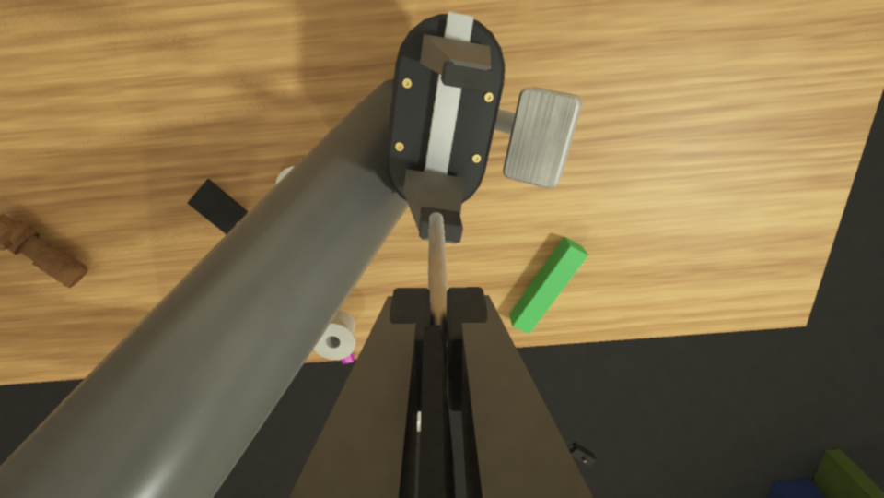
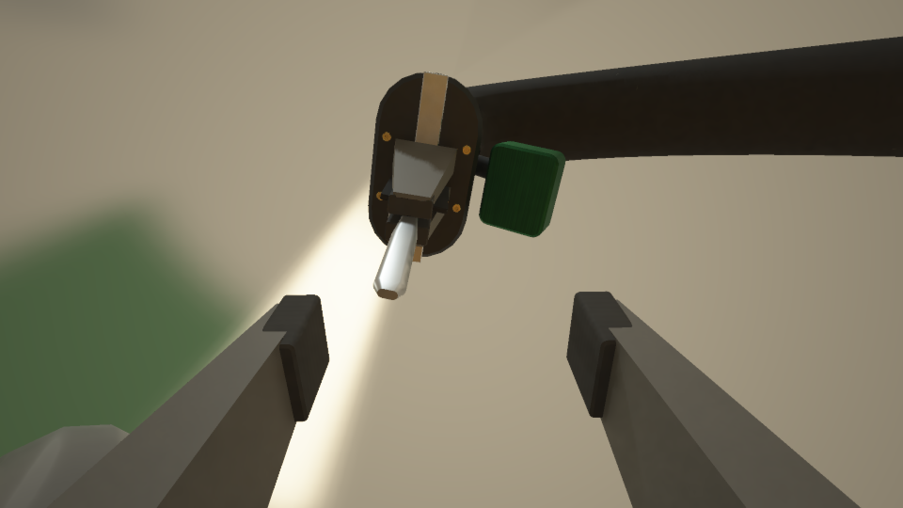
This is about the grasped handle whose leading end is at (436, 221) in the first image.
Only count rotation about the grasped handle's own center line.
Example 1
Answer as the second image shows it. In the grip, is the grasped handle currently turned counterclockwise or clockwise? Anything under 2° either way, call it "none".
Clockwise
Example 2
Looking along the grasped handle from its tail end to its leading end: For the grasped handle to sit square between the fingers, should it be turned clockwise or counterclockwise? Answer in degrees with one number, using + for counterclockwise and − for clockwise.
-4
